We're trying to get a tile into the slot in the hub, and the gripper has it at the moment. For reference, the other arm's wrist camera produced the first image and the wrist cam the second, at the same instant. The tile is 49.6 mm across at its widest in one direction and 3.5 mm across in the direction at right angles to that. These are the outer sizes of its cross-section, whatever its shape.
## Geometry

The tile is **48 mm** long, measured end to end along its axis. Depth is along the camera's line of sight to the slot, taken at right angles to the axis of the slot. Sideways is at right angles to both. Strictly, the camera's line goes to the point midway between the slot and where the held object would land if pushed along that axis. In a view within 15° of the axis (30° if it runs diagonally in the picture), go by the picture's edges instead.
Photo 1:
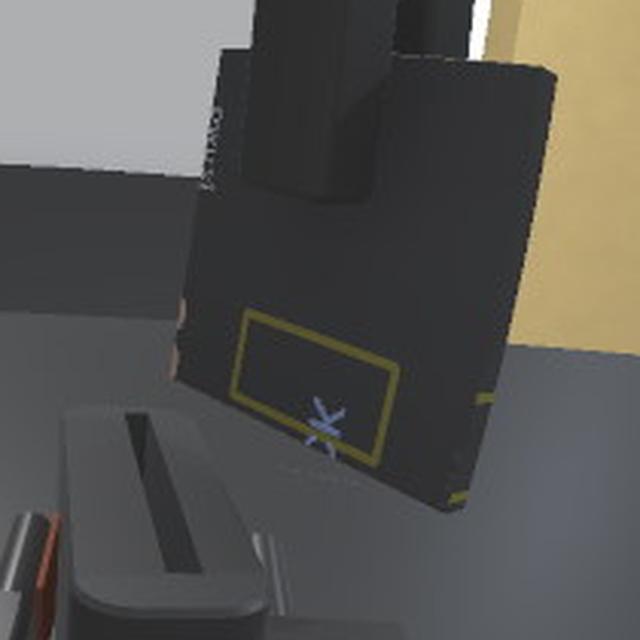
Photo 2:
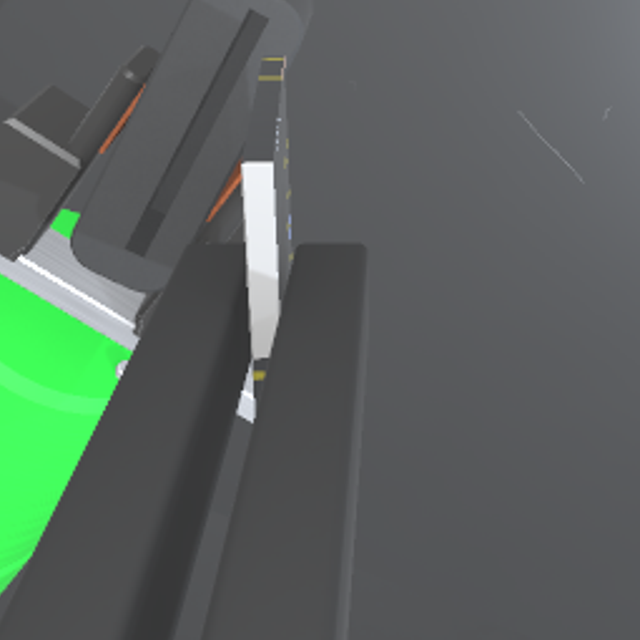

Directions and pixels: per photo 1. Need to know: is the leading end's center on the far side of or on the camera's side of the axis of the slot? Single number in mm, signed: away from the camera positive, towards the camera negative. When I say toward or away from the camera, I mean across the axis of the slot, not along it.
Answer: +3.7

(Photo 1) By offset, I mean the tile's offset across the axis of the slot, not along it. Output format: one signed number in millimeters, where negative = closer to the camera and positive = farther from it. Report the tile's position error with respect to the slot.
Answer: 3.7

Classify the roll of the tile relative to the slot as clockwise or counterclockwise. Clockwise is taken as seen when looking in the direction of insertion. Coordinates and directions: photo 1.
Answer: Counterclockwise

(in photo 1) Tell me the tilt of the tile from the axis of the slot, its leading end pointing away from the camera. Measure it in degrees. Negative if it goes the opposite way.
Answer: -1

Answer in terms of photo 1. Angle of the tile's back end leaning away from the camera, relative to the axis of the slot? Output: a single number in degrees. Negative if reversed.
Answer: +1

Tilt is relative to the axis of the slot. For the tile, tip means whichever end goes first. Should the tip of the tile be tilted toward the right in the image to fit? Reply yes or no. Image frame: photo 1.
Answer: yes

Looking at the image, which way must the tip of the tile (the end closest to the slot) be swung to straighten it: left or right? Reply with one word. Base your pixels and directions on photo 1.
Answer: right

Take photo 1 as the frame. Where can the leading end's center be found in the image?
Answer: [297, 435]

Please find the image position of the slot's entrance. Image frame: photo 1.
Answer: [155, 476]

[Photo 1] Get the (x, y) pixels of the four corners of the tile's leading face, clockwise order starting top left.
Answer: [169, 377], [187, 376], [463, 510], [445, 515]

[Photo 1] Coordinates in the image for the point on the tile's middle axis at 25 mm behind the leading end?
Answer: [335, 239]

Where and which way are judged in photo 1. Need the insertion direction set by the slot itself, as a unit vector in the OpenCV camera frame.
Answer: [-0.08, 0.95, 0.29]

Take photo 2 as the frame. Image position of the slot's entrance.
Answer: [194, 137]

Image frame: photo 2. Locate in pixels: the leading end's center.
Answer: [279, 196]

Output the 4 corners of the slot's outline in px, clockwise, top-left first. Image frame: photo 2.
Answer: [249, 8], [269, 18], [143, 257], [124, 248]

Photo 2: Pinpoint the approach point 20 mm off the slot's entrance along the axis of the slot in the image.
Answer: [169, 177]

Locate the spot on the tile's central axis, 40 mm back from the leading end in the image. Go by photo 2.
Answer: [269, 325]

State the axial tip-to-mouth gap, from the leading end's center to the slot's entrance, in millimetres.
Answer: 6.2 mm

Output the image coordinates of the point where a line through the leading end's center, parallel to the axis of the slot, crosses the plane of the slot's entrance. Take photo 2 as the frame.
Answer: [283, 183]

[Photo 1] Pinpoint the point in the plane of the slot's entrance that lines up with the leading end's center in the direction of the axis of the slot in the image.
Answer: [291, 480]

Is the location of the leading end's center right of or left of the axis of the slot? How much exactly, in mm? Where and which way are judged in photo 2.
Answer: Right, 17.4 mm

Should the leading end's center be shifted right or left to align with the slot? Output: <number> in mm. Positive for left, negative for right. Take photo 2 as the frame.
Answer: +17.4
